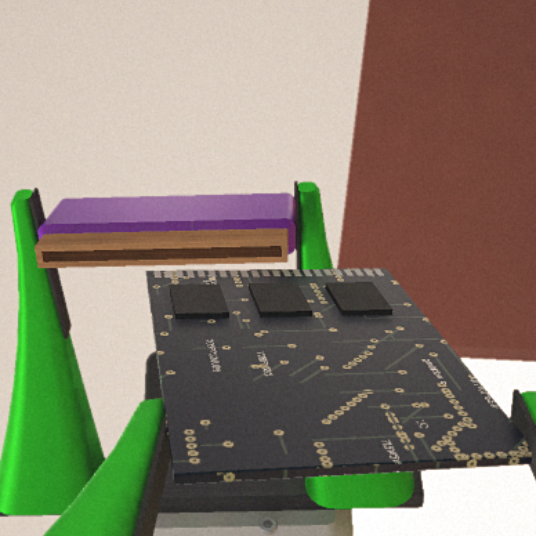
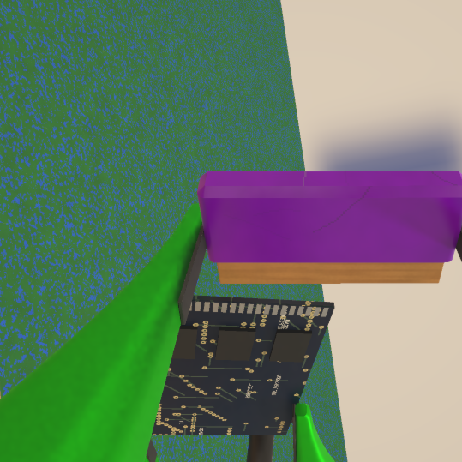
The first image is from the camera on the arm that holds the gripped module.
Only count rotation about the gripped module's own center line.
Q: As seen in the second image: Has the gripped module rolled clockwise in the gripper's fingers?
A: No

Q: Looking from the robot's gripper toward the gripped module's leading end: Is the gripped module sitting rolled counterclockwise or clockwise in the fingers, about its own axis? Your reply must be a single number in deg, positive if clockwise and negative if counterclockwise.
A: 5

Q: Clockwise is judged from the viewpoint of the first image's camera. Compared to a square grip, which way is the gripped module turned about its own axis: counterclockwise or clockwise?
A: Clockwise

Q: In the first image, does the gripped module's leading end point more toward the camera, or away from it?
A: Away
